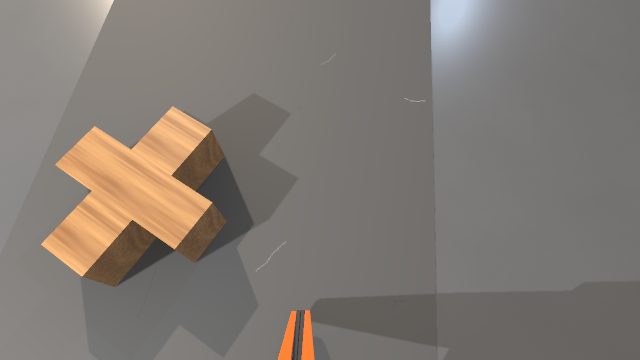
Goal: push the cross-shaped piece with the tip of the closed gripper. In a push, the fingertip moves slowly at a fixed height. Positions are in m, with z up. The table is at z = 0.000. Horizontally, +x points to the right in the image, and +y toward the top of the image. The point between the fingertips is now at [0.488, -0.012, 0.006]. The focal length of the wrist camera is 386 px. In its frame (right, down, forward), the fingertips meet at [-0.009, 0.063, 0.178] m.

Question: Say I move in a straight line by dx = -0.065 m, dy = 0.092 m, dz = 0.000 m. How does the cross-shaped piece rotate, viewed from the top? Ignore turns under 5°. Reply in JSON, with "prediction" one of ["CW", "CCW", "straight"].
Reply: {"prediction": "CCW"}

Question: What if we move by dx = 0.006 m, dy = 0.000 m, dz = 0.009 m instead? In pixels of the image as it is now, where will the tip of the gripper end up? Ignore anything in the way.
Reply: [313, 315]

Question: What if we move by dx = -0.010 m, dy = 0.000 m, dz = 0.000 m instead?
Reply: [279, 316]
